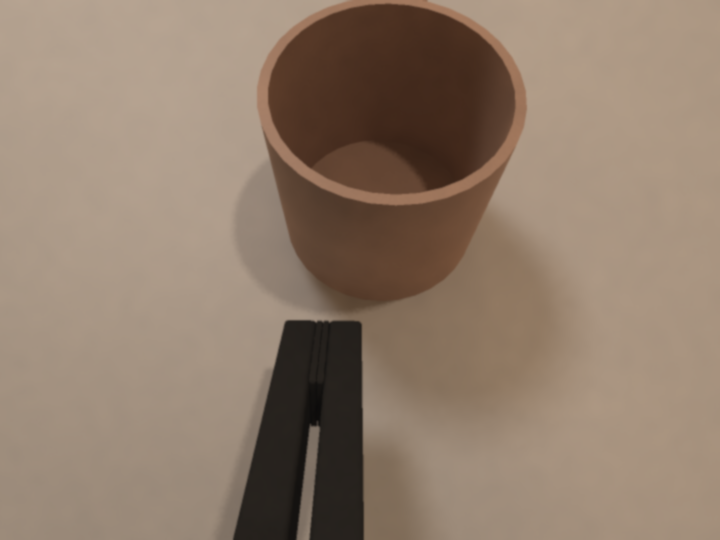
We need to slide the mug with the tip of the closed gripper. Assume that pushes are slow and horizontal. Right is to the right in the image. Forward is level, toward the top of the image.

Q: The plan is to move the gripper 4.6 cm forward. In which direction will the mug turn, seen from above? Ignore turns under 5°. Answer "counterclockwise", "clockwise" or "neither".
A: clockwise

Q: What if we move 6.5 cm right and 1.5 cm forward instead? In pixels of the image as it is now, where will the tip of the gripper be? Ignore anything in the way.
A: [518, 300]
